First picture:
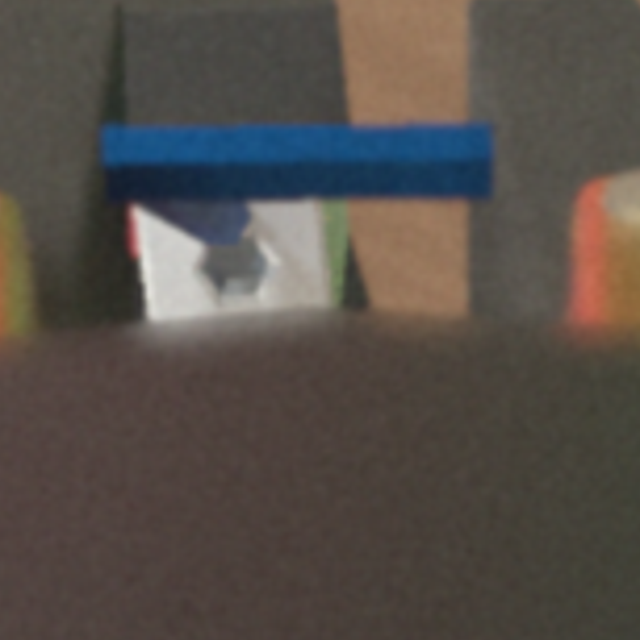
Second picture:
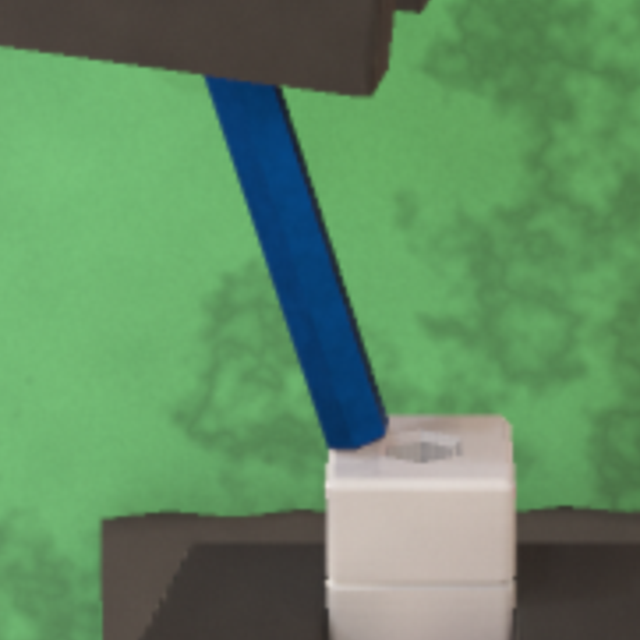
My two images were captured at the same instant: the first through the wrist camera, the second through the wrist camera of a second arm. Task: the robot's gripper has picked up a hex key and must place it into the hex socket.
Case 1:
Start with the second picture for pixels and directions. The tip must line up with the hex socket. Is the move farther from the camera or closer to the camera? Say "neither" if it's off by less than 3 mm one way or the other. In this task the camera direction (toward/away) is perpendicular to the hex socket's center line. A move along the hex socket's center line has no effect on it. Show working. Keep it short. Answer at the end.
The second picture: tip at (359, 439), hex socket at (420, 446)
The first picture: tip at (220, 216), hex socket at (235, 268)
Let g be the gap along the axis, d the offset away from the second picture's camera, and s the offset to the right in the second picture
s ≈ -3.1 mm
In the second picture it looks 0.4 mm out along the axis: 0.93 g + 0.35 d = 0.4
In the first picture it looks -1.5 mm across the axis (right is positive): 0.93 d + 0.37 s = -1.5
Solving: g = 0.6 mm, d = -0.4 mm
Final answer: neither
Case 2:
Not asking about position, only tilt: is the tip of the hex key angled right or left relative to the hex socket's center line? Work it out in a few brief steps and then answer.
Tip at (359, 439)
10 mm back along its center line: (300, 257)
If it were straight, that would be at (358, 251)
The difference has a component of 57.8 px left
At about 20.05 px/mm, that's 57.8 / 20.05 = 2.9 mm
Its tail end leans asin(2.9 / 10) = 17° that way, so its tip points right
Final answer: right
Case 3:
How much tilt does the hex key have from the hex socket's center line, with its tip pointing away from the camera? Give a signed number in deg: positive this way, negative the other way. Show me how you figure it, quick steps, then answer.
If it were straight, the hex key would be seen about 69° from end-on
It's seen about 72° from end-on
Its tail end leans 72 - 69 = 3° farther from the camera, so its tip points closer to the camera
Final answer: -3
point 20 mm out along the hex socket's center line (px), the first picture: (208, 372)
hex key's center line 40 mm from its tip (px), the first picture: (150, 167)
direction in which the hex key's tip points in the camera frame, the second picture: [0.29, 0.88, 0.38]
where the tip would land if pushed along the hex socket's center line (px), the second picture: (360, 449)
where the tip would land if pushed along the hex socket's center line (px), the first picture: (221, 214)
